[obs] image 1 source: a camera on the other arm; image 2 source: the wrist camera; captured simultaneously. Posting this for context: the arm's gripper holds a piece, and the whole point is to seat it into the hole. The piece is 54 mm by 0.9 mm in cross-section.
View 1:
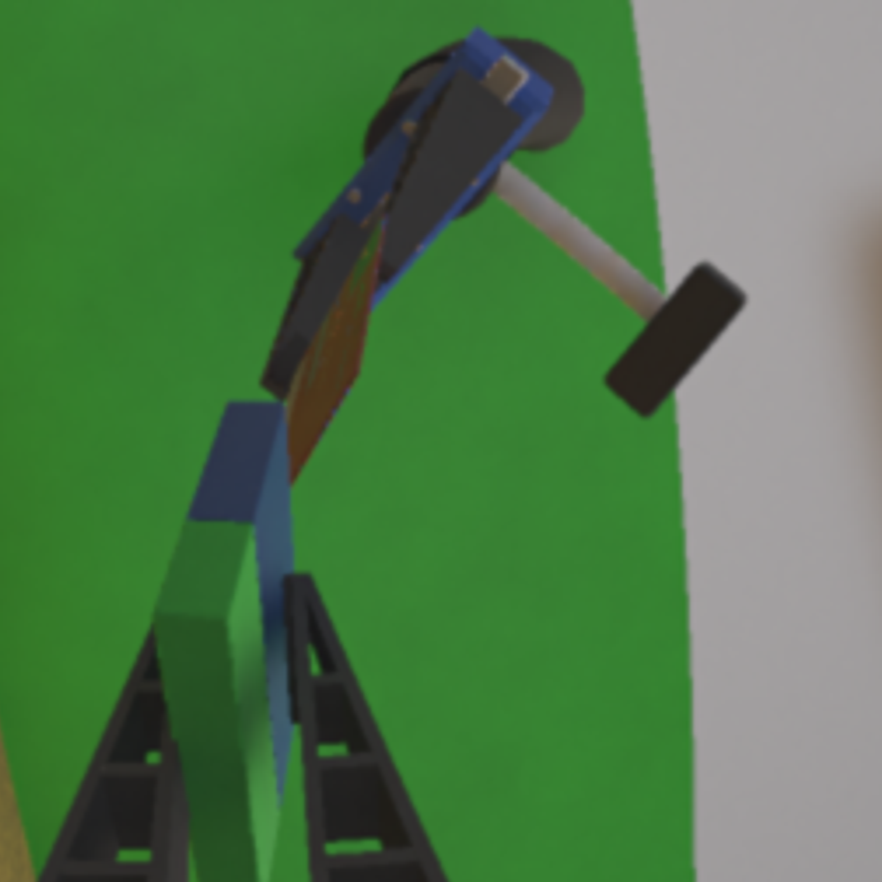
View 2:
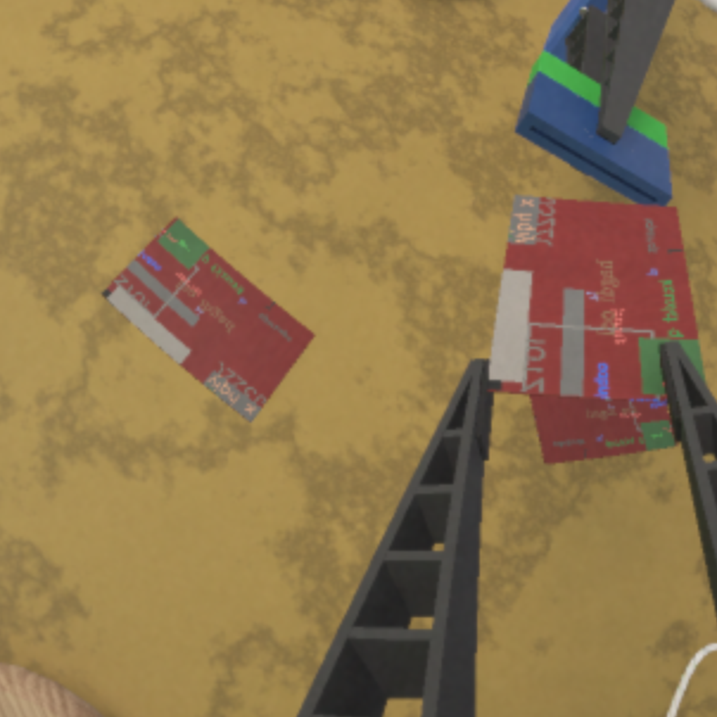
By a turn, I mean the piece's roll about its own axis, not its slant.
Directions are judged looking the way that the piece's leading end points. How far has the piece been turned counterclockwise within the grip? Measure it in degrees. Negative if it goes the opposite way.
-10
